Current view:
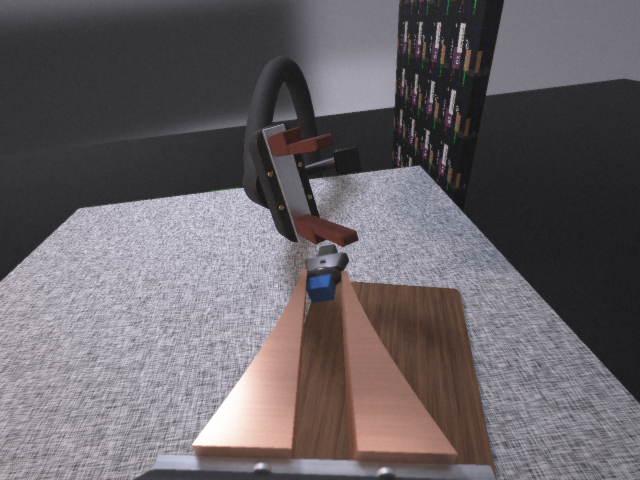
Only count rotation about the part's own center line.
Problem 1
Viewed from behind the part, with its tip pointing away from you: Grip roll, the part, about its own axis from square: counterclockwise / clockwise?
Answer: counterclockwise

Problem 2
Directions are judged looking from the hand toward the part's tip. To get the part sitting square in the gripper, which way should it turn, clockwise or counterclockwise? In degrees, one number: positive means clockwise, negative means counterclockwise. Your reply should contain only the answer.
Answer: 19
